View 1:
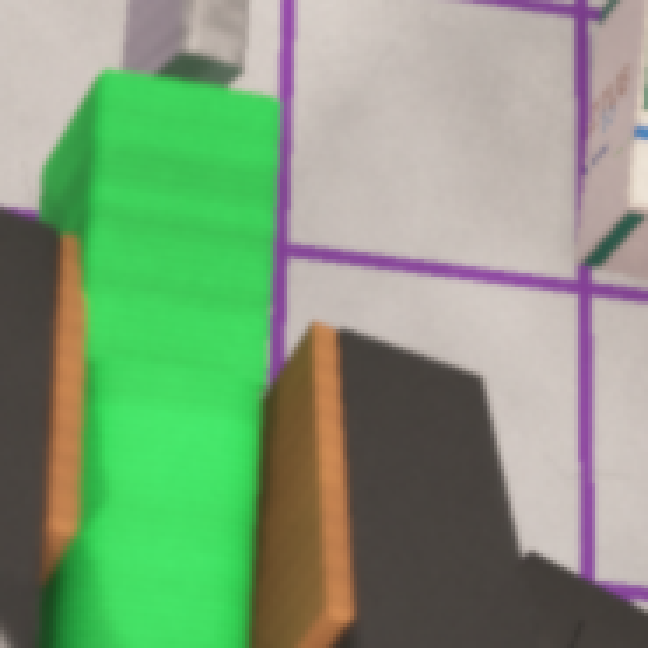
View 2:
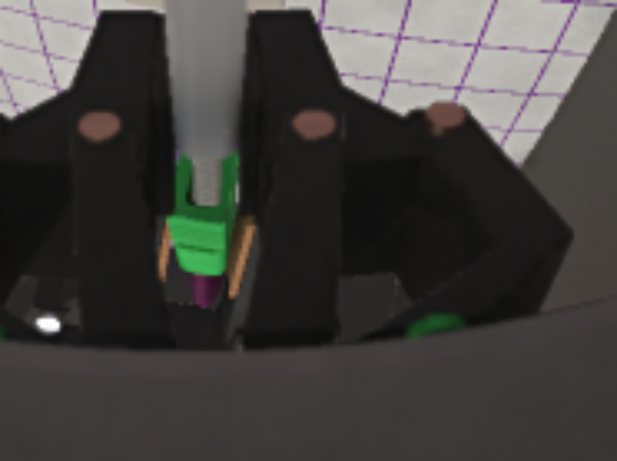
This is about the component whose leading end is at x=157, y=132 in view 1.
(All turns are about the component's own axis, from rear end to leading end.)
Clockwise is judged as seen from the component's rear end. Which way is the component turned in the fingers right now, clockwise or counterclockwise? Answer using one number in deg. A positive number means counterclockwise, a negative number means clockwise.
+6

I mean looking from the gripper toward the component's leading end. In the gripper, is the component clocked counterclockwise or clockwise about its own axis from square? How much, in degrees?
Counterclockwise, 6°

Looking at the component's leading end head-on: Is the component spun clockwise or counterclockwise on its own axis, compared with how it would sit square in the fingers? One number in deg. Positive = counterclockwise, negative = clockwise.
-6
